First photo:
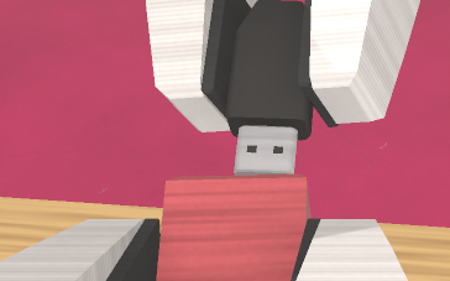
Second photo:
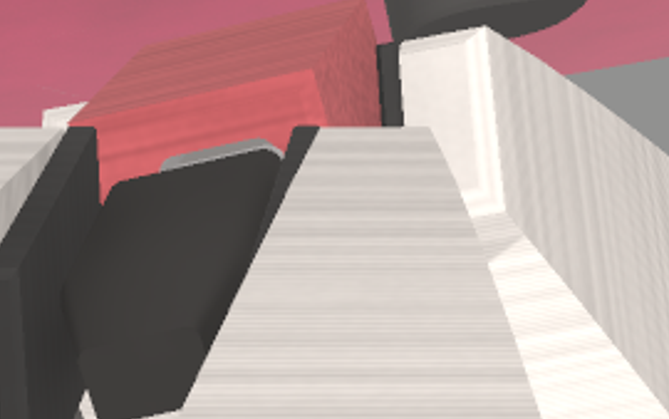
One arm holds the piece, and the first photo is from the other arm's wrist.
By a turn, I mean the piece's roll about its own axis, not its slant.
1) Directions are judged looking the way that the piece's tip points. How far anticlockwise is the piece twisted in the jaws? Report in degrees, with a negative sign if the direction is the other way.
+13.6
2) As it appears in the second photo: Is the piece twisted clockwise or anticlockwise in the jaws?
Anticlockwise
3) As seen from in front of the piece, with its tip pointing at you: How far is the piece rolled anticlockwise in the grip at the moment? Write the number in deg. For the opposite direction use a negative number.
-13.6
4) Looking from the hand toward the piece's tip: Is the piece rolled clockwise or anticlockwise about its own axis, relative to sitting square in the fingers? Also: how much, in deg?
13.6° anticlockwise
